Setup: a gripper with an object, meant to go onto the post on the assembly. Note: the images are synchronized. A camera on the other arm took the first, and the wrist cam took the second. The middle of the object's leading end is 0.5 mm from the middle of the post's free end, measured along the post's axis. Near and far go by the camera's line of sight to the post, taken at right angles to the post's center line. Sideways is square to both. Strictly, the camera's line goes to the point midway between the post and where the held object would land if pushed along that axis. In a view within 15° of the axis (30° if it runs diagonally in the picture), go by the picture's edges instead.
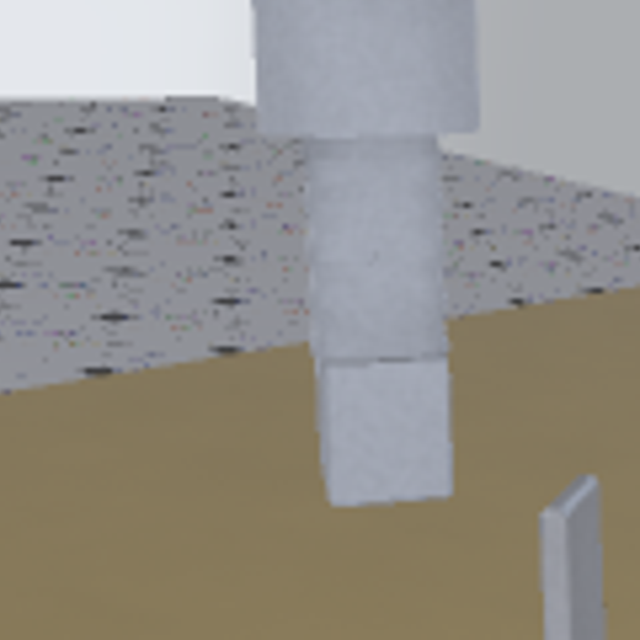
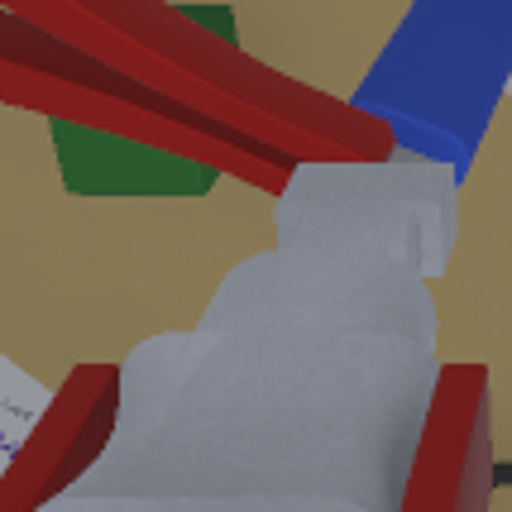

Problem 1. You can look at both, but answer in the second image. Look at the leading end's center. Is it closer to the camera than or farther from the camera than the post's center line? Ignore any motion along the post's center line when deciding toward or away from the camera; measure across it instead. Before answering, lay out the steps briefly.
The second image: leading end at (379, 196), post at (321, 298)
The first image: leading end at (384, 478), post at (569, 491)
Let g be the gap along the axis, d the offset away from the second image's camera, and s the offset to the right in the second image
s ≈ 0.3 mm
In the second image it looks -11.5 mm out along the axis: 0.52 g + 0.85 d = -11.5
In the first image it looks 1.8 mm out along the axis: 0.96 g - 0.09 d + 0.25 s = 1.8
Solving: g = 0.5 mm, d = -13.8 mm
Answer: Closer
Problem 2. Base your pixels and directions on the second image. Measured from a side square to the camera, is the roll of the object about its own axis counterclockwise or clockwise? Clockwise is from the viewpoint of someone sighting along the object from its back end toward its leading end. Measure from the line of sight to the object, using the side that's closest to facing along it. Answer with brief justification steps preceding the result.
Across its leading end, its midline runs from (301, 196) to (456, 196)
Square to the camera, that would run from (305, 167) to (451, 225)
So it's rolled about 24° counterclockwise
Answer: Counterclockwise
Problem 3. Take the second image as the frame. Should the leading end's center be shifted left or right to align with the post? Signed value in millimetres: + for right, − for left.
-0.3
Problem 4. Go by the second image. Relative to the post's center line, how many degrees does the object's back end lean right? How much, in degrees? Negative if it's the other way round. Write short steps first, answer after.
Leading end at (379, 196)
50 mm back along its center line: (253, 489)
If it were straight, that would be at (228, 478)
The difference has a component of 27.2 px right
At about 13.26 px/mm, that's 27.2 / 13.26 = 2.1 mm
Its back end leans asin(2.1 / 50) = 2° that way, so its leading end points left
Answer: 2
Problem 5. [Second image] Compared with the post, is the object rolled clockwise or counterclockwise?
Counterclockwise
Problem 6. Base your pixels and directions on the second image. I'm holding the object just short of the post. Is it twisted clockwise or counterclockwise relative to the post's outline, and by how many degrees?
Counterclockwise, 23 degrees.
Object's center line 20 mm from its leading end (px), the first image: (372, 203)
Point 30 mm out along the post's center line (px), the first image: (550, 70)
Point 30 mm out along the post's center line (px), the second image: (233, 461)
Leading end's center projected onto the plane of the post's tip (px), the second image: (380, 194)
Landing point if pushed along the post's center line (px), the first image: (385, 485)
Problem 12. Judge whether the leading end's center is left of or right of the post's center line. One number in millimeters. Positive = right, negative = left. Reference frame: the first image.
-12.6
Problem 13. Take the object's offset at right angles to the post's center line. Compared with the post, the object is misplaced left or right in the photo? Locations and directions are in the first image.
Left
